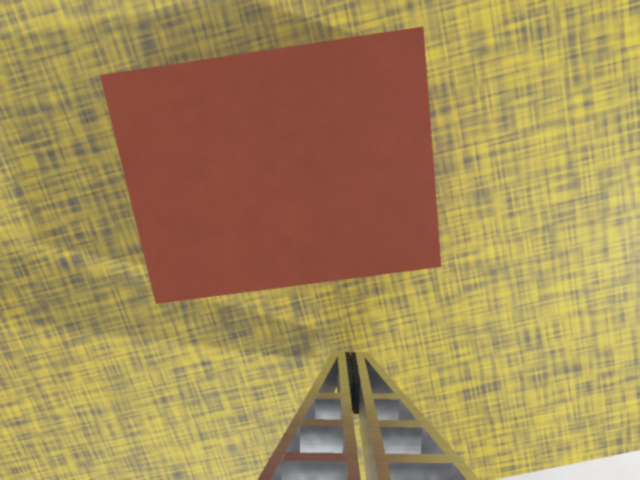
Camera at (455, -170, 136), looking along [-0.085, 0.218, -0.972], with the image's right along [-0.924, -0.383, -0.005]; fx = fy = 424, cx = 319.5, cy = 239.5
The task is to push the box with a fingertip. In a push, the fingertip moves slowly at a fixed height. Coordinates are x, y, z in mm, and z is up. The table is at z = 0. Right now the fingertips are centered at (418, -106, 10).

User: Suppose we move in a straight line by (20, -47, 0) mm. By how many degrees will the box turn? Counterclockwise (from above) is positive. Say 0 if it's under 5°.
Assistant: 12
